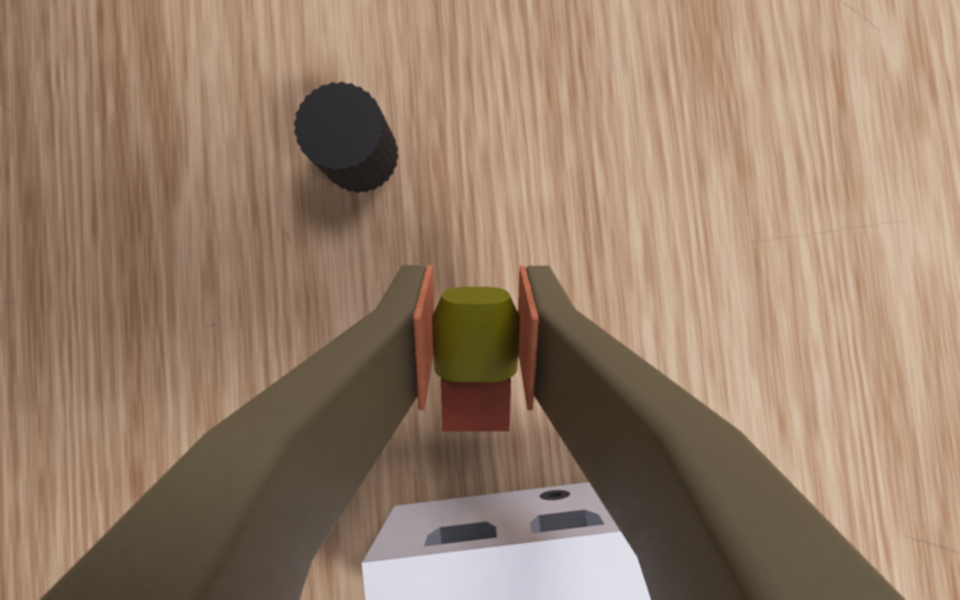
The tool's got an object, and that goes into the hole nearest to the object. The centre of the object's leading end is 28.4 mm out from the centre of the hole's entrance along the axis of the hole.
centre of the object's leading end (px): (475, 418)
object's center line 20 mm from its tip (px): (475, 357)
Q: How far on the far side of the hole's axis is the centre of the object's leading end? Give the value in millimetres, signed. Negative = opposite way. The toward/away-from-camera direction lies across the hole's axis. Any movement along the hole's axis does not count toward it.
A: 5.4
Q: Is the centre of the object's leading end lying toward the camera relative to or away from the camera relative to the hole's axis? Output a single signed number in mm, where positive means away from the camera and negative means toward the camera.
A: 5.4
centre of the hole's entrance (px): (461, 532)
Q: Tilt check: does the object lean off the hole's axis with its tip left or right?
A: left
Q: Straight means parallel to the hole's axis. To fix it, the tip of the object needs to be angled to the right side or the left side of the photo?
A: It needs to be angled to the right side.
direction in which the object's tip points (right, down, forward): [-0.01, 0.91, 0.41]
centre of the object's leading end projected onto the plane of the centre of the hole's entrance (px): (488, 521)
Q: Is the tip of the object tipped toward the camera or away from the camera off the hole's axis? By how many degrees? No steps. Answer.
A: away, 28°
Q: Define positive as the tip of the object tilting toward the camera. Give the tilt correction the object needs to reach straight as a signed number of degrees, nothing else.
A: 28
